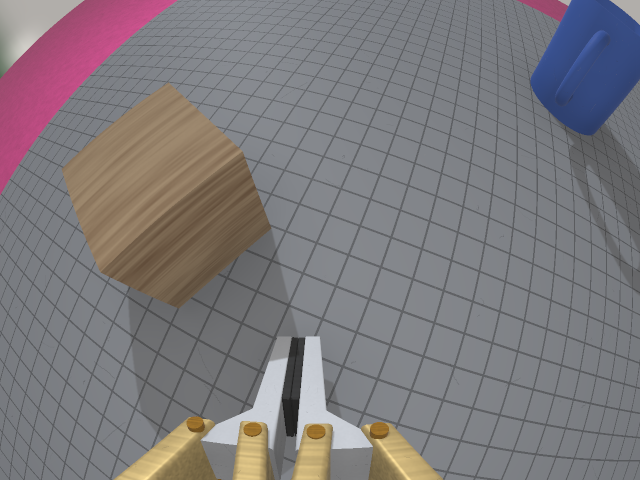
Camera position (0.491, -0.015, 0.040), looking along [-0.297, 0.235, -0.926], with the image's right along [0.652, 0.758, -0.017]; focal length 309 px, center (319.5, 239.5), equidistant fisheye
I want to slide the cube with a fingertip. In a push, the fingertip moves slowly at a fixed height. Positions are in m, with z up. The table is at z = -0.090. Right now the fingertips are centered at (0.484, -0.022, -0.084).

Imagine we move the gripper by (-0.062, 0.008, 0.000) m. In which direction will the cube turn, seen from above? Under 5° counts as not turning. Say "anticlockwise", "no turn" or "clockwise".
anticlockwise

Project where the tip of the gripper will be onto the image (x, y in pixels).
(226, 233)

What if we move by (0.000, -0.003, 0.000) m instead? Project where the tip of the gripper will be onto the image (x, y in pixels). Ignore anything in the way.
(294, 360)
